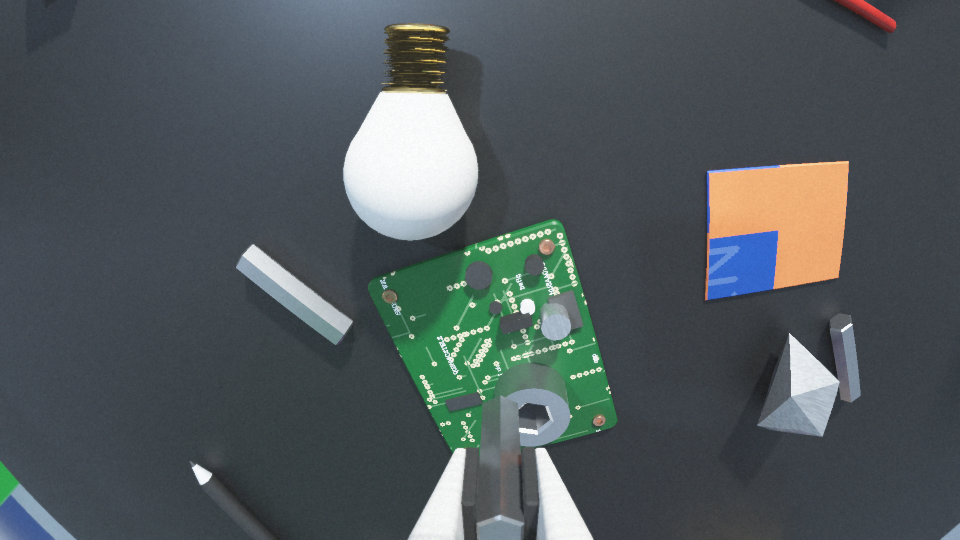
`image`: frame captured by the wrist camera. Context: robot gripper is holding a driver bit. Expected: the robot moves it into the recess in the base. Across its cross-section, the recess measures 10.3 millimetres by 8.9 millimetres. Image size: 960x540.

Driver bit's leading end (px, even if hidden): (500, 409)
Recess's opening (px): (531, 419)
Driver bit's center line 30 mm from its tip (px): (500, 506)
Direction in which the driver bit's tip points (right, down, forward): [0.04, -0.34, 0.94]
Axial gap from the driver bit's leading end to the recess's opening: 11 mm
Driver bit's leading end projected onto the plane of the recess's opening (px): (501, 382)
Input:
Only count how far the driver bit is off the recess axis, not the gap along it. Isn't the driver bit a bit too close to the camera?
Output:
Yes
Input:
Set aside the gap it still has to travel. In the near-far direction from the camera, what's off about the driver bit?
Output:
It's too near the camera.
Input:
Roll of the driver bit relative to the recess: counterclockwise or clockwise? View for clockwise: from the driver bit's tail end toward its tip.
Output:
Clockwise
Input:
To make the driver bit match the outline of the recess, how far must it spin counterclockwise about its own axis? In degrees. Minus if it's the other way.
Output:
18
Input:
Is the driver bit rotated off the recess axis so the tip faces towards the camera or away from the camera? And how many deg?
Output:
Away, 2°
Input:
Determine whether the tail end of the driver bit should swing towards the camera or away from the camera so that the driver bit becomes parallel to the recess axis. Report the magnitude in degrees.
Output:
Away, 2°
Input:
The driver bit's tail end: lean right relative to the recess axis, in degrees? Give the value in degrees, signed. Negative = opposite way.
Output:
1
